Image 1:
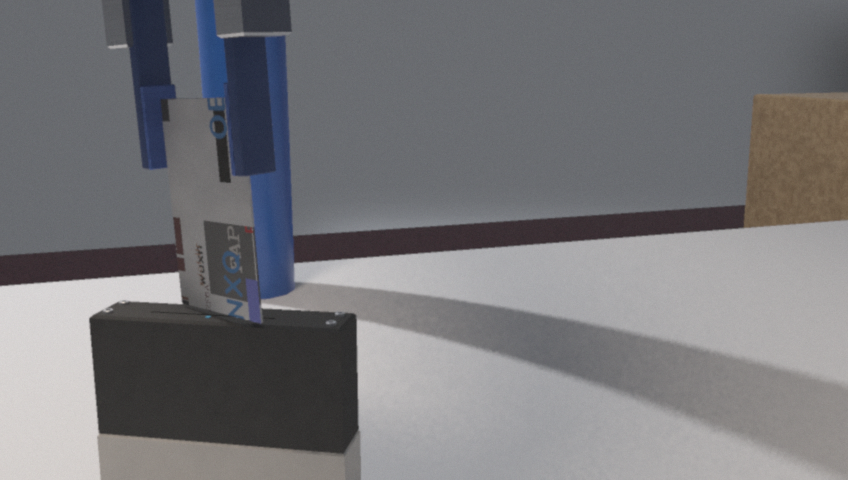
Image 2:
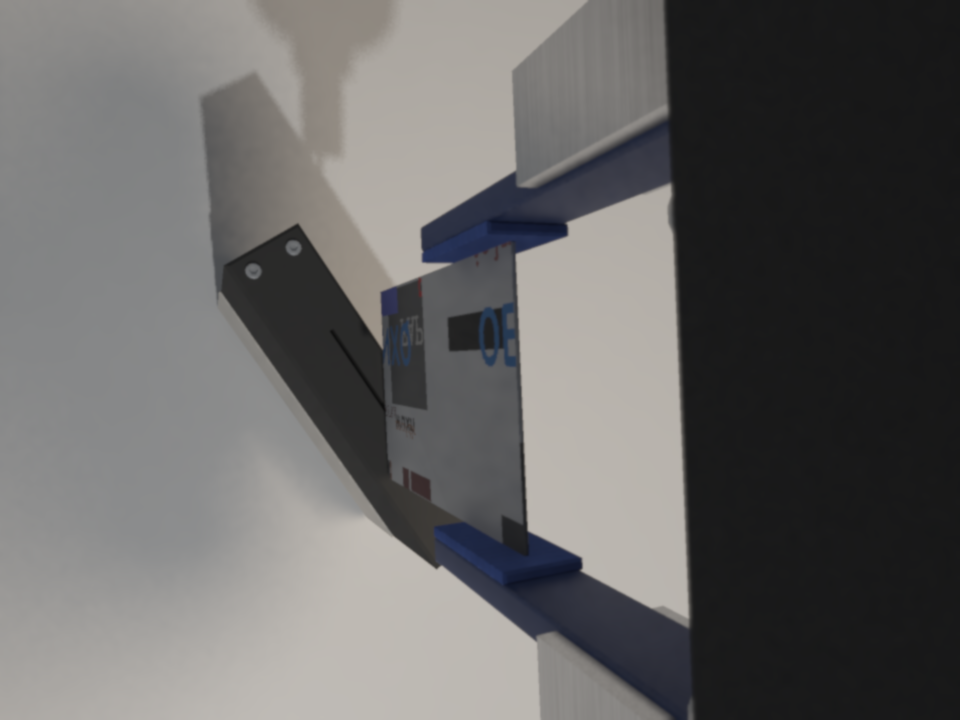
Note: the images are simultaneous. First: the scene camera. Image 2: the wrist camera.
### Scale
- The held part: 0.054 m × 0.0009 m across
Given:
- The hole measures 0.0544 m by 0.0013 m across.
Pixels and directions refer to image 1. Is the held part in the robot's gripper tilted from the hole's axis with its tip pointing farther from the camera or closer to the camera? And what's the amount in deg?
closer, 1°
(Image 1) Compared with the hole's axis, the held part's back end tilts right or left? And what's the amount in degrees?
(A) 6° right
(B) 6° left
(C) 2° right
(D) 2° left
D
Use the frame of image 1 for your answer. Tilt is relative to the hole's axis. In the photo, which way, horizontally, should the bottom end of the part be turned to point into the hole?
Left
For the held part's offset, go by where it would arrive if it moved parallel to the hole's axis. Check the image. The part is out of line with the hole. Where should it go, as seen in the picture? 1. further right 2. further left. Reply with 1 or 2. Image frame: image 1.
2
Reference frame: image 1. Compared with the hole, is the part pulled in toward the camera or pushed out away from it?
Pulled in
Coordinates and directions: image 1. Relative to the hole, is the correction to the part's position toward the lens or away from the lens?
Away from the lens
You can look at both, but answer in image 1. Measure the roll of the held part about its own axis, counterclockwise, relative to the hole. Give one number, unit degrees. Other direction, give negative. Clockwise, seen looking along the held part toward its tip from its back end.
-31
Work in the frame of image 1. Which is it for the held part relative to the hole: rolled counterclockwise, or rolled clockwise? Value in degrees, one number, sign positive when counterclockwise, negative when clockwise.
-31
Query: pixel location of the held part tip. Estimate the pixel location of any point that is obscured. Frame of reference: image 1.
[220, 312]
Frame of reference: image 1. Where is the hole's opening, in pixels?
[211, 315]
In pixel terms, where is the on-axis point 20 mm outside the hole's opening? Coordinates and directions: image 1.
[209, 267]
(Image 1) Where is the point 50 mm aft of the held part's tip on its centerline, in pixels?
[208, 190]
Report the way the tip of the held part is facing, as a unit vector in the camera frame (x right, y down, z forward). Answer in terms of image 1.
[0.05, 0.98, 0.19]
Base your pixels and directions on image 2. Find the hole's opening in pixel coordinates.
[384, 407]
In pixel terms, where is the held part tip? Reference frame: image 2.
[385, 385]
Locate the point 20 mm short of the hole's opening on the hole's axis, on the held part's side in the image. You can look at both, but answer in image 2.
[402, 408]
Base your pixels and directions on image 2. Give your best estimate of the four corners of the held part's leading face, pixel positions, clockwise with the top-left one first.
[380, 296], [383, 296], [391, 472], [388, 473]
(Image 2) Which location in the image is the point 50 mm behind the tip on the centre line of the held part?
[446, 391]
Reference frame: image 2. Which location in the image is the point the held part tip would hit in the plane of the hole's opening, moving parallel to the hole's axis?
[383, 385]
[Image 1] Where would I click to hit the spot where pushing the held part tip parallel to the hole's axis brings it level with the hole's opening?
[220, 318]
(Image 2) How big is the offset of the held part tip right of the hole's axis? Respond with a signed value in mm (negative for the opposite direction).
-0.1
